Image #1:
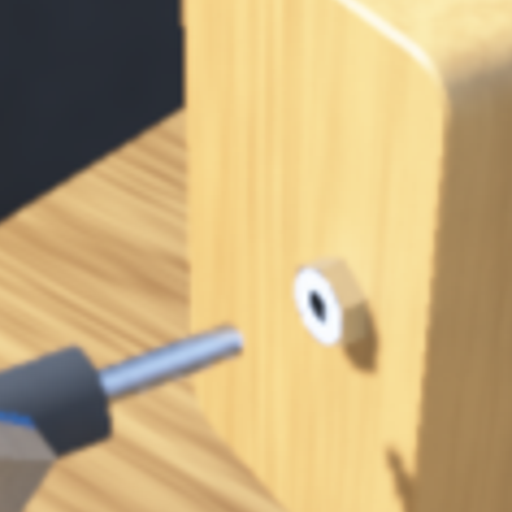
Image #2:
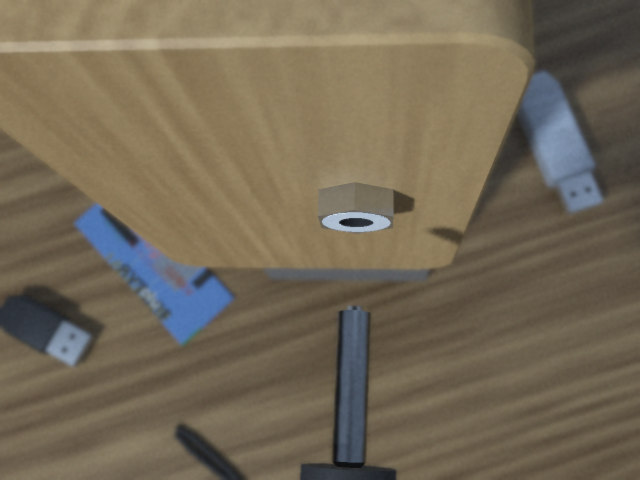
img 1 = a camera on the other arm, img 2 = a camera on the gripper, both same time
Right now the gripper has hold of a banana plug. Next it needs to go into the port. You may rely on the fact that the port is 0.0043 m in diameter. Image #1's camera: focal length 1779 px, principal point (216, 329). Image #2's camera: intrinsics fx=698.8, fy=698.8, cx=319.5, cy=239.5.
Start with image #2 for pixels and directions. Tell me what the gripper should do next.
It's lined up and straight, so slide it straight in.
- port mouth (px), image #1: (318, 306)
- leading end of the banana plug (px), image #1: (237, 338)
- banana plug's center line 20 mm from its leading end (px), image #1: (72, 399)
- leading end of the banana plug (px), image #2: (354, 307)
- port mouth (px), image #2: (356, 222)
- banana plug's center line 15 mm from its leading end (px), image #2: (349, 439)
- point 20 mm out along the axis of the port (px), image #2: (353, 389)
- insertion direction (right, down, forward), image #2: [0.03, -0.97, 0.25]
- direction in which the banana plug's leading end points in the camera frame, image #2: [0.05, -0.97, 0.25]
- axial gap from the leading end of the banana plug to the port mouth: 10.5 mm
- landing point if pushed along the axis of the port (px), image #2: (356, 222)
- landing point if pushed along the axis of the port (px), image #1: (318, 306)
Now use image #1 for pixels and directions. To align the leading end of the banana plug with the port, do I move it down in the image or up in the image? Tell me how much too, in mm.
0.0 mm
